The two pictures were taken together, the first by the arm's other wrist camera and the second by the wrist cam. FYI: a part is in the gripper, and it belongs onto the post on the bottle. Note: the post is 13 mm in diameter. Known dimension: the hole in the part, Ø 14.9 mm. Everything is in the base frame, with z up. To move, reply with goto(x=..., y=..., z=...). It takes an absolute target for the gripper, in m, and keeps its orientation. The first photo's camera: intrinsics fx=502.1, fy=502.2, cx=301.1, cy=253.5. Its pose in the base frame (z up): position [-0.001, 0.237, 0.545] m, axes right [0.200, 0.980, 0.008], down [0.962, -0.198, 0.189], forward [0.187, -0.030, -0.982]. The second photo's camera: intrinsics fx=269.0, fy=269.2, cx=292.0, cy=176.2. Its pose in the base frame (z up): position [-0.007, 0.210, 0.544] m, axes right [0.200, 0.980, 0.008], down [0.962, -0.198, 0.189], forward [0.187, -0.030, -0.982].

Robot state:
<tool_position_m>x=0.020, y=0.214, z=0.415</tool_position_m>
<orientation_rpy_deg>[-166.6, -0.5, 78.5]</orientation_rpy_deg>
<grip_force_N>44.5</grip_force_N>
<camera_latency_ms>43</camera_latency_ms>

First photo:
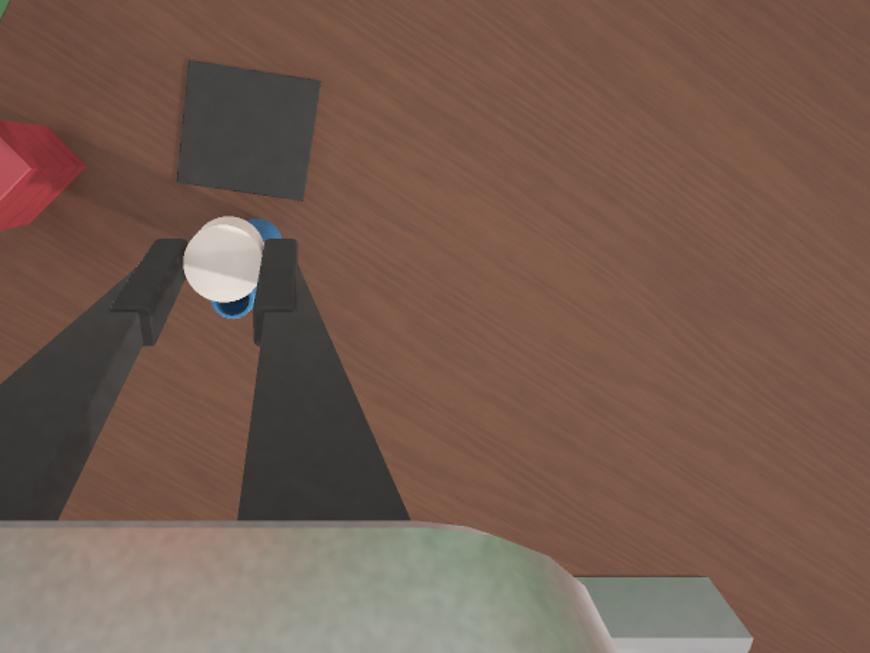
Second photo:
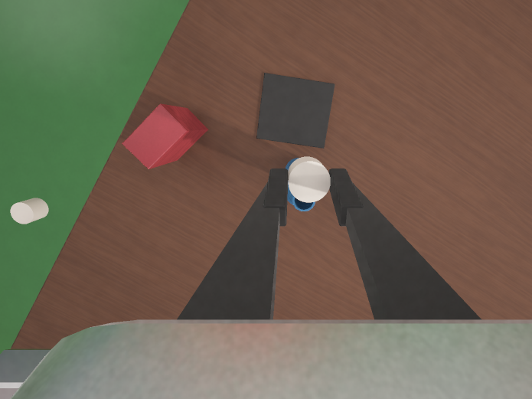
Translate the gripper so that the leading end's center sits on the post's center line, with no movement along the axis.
goto(x=0.035, y=0.210, z=0.415)
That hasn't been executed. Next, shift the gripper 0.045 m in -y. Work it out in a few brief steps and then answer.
Now at x=0.020, y=0.214, z=0.415
Move by x=0.000, y=-0.045, z=0.000
x: 0.020 + 0.000 = 0.020
y: 0.214 - 0.045 = 0.169
z: 0.415 + 0.000 = 0.415
Final answer: goto(x=0.020, y=0.169, z=0.415)
